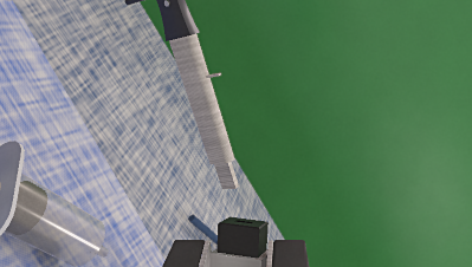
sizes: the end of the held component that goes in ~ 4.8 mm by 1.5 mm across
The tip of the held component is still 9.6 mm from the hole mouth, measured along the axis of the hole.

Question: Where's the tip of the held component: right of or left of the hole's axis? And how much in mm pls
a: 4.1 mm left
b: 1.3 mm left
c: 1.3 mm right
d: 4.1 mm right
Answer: a

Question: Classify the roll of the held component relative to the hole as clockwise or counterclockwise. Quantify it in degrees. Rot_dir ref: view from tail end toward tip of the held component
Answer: Hard to tell from this view: somewhere between 38° clockwise and 5° clockwise. I'd look again from closer, or from another side.

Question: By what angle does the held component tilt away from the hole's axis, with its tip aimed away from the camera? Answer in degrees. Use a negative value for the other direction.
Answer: 10

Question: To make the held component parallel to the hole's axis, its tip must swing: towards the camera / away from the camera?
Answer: towards

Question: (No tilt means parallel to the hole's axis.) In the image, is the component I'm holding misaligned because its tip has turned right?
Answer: Yes

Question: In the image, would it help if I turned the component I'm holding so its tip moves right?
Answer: No
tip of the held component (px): (230, 187)
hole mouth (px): (243, 221)
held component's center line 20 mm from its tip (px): (208, 117)
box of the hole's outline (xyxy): [234, 220, 253, 223]
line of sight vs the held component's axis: 72°
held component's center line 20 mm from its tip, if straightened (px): (233, 113)
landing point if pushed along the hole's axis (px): (229, 221)
